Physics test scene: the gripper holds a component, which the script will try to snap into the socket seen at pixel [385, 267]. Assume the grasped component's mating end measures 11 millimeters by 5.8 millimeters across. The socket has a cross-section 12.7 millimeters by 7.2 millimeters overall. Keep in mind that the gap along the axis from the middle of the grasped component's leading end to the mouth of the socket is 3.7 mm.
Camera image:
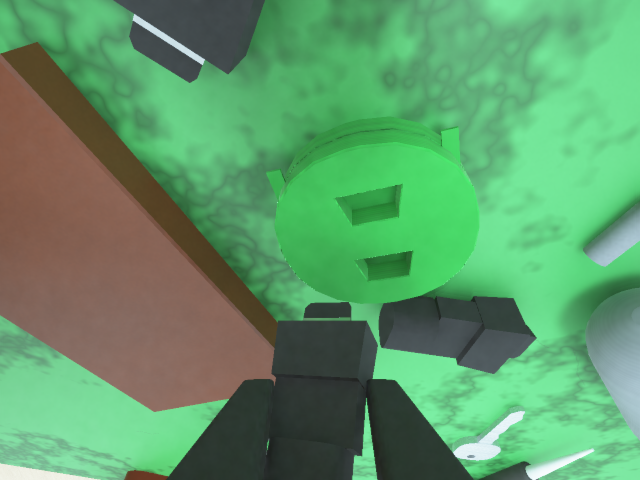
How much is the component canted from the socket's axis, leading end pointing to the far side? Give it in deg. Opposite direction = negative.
-11

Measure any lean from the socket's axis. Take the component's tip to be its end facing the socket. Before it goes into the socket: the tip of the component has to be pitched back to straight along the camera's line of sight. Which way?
Away from the lens

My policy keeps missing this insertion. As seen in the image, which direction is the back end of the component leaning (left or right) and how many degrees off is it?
Left, 6 degrees

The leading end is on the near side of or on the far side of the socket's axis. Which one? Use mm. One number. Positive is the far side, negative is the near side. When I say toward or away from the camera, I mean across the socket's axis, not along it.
+9.0

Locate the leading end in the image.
[332, 307]

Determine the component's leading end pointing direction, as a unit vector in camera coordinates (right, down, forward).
[0.15, -0.78, 0.61]

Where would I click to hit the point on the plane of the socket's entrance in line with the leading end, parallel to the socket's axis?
[333, 295]

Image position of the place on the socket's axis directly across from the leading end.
[387, 280]
